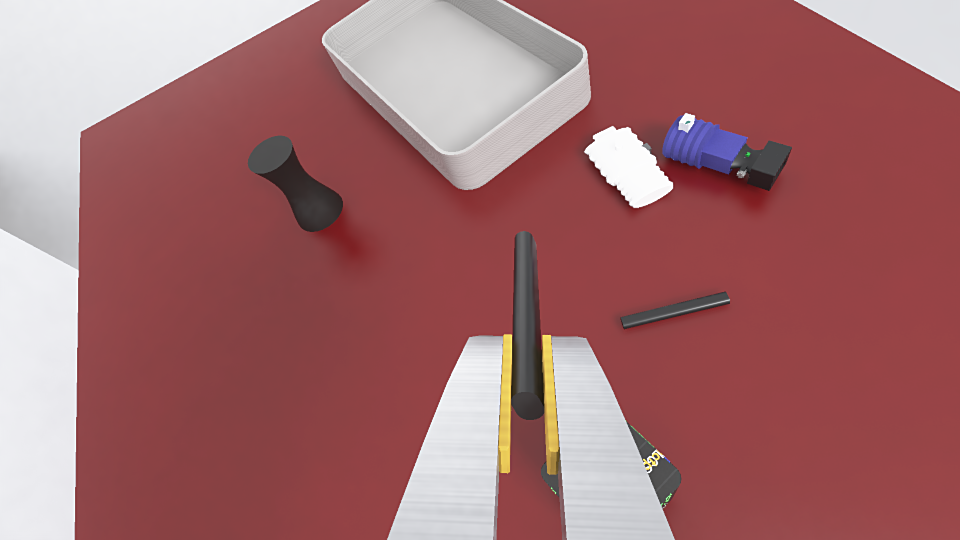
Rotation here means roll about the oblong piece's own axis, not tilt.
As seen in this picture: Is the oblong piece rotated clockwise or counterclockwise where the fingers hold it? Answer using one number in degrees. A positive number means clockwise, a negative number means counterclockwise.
-22
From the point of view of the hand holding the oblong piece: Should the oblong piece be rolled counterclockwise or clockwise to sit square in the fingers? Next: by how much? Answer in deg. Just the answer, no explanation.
clockwise, 22 degrees
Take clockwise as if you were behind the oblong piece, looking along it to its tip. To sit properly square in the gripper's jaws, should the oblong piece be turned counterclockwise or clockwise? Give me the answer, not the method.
clockwise
